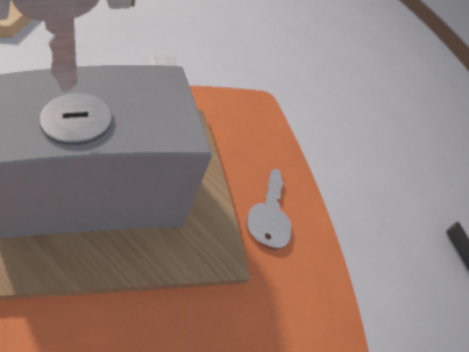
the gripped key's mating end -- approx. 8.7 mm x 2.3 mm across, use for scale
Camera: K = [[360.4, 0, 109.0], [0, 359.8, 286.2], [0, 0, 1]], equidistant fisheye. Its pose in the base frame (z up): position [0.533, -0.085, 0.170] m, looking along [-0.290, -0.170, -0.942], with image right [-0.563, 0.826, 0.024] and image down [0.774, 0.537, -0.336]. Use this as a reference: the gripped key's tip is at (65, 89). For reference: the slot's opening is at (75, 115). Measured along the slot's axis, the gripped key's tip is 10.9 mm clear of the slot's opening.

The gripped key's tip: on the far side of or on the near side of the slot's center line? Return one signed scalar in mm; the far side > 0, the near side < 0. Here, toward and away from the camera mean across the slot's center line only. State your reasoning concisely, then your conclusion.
Leading end at (65, 89), slot at (75, 115)
Gap along the axis ≈ 10.9 mm
Pushed straight in, it lands at (67, 111)
Its miss has a component of 3.9 px to the far side
Scale that way ≈ 1.8 px/mm
Offset = 3.9 / 1.8 = 2.2 mm
Answer: 2.2
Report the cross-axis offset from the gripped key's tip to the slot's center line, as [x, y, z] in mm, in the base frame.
[-0.2, 3.6, 0.0]
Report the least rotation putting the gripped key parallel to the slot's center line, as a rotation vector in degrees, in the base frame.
[0, 0, 0]
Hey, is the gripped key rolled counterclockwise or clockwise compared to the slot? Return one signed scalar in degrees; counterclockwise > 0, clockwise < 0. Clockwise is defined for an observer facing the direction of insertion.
3
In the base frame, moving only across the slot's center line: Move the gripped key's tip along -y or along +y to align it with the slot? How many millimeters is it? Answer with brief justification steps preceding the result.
Move right ≈ 2.9 mm, along [-0.66, 0.76, 0.00]
Move to the far side ≈ -2.2 mm, along [-0.76, -0.66, 0.00]
y: 2.9 × 0.76 + -2.2 × -0.66 = 3.7 mm
Answer: +y, 3.7 mm
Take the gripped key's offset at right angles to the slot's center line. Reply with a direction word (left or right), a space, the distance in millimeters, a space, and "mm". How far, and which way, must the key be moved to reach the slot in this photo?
right 2.9 mm
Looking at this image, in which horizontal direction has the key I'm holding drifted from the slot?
To the left.
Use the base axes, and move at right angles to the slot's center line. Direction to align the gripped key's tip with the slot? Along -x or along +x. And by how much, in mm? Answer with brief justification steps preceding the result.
Move right ≈ 2.9 mm, along [-0.66, 0.76, 0.00]
Move to the far side ≈ -2.2 mm, along [-0.76, -0.66, 0.00]
x: 2.9 × -0.66 + -2.2 × -0.76 = -0.2 mm
Answer: -x, 0.2 mm
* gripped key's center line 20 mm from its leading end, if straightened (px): (60, 41)
